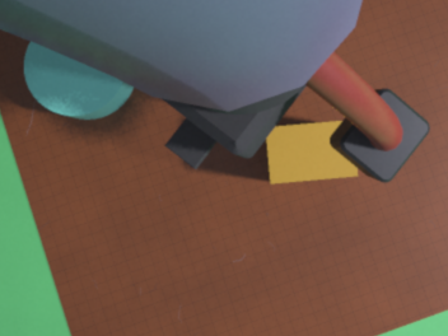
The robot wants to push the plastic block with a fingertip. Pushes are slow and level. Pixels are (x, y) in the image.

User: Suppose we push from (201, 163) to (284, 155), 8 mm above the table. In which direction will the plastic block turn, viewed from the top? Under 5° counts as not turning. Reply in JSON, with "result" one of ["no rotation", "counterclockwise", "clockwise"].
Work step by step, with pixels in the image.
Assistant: In the image, it goes mostly right.
The center of mass is at (309, 153).
The push's line passes through the center of mass.
Pushing right, through the center of mass, slides it with almost no turn.
Answer: {"result": "no rotation"}
